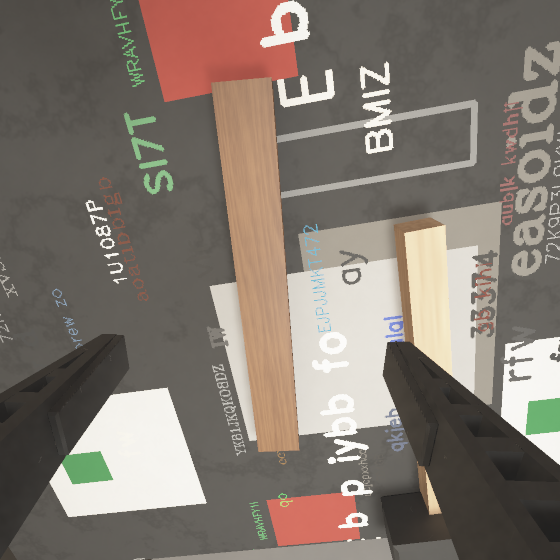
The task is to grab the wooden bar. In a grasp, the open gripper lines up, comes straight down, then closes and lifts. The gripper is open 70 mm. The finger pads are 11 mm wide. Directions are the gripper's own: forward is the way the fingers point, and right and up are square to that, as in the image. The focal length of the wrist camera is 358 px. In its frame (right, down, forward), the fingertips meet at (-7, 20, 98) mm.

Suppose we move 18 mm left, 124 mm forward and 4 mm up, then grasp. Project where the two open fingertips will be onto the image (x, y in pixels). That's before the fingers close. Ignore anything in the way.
(184, 230) and (302, 232)

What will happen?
It's held firmly, and lifts cleanly.

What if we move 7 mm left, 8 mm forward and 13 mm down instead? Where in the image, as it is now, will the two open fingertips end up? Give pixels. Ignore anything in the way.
(121, 373) and (349, 379)

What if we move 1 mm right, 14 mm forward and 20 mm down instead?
(156, 380) and (368, 386)

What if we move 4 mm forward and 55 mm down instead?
(155, 483) and (361, 489)

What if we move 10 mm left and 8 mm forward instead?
(105, 335) and (342, 341)
